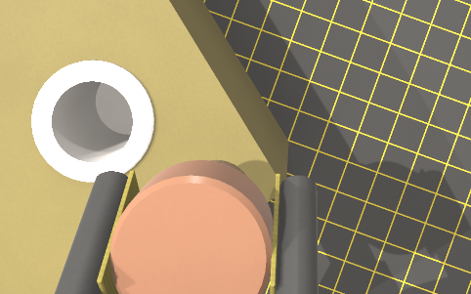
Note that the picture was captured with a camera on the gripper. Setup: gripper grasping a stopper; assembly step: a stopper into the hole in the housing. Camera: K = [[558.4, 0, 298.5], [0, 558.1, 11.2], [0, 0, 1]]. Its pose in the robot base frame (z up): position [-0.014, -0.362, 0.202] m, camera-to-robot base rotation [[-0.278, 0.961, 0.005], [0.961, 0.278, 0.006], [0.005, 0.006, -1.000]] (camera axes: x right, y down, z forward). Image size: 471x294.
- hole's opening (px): (92, 121)
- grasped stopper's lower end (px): (216, 196)
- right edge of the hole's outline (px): (132, 121)
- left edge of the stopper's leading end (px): (180, 196)
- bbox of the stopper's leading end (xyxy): [180, 160, 252, 232]
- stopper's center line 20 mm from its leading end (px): (202, 229)
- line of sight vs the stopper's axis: 20°
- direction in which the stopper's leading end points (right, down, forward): [0.00, -0.01, 1.00]
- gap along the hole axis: 14.0 mm
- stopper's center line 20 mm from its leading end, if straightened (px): (202, 229)
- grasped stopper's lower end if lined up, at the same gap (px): (70, 133)
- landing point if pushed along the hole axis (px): (224, 178)
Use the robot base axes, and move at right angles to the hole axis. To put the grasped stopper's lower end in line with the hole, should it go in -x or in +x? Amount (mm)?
4.7 mm -x
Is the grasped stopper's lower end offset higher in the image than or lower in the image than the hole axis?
lower
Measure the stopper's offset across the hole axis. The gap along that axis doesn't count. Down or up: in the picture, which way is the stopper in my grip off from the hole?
down
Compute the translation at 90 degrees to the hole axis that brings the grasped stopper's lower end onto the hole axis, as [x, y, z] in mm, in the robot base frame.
[-4.7, -37.2, 0.0]
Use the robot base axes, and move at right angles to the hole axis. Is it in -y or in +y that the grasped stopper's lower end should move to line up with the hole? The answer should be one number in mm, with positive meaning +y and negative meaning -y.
-37.2
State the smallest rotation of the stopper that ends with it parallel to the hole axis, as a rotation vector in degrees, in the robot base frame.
[0, 0, 0]
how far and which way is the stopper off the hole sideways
34.4 mm right
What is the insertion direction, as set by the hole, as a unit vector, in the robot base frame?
[0.00, 0.00, -1.00]
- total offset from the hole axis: 37.5 mm
